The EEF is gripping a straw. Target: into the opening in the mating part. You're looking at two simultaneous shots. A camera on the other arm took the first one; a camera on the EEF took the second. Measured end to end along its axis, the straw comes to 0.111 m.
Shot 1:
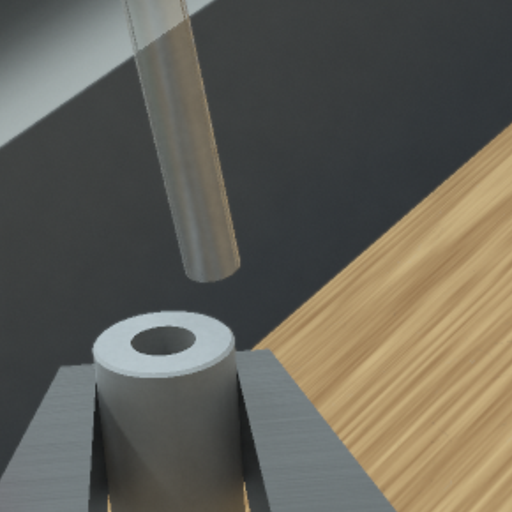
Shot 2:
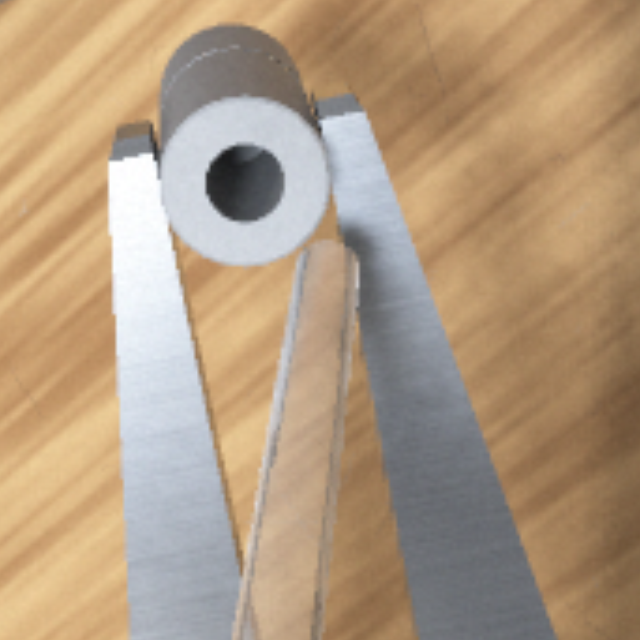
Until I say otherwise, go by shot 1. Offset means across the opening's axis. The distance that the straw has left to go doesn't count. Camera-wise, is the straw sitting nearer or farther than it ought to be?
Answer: nearer
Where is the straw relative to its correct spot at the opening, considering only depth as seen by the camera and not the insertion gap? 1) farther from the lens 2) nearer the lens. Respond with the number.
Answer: 2
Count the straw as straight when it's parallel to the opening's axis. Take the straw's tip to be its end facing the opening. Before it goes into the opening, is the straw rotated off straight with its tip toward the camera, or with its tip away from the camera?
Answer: It's rotated with its tip away from the camera.
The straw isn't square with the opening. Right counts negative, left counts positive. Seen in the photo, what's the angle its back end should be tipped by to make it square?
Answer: -8°
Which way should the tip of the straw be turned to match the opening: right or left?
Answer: Left
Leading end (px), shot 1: (212,267)
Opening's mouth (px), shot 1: (163,340)
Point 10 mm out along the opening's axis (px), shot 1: (156,260)
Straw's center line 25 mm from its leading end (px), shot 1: (163,45)
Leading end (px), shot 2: (327,270)
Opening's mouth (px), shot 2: (245,183)
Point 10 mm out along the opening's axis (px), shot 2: (248,205)
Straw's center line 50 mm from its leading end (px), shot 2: (293,523)
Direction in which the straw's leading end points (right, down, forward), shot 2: [0.09, -0.43, 0.90]
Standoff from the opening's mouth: 11.6 mm
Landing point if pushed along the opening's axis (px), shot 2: (319,242)
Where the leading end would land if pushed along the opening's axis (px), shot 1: (219,364)
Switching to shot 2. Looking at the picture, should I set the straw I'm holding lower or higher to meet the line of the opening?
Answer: higher
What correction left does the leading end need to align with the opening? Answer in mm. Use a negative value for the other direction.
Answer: +7.2
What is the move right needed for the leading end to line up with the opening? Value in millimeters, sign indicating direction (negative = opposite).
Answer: -7.2
